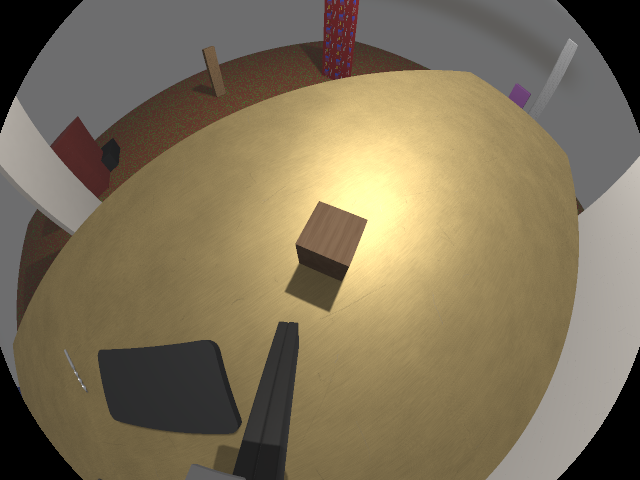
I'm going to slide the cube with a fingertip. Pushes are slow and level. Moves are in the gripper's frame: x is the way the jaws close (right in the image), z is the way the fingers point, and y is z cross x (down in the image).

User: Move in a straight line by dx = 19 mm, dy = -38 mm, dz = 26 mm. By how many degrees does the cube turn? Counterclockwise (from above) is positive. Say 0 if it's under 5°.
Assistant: 0
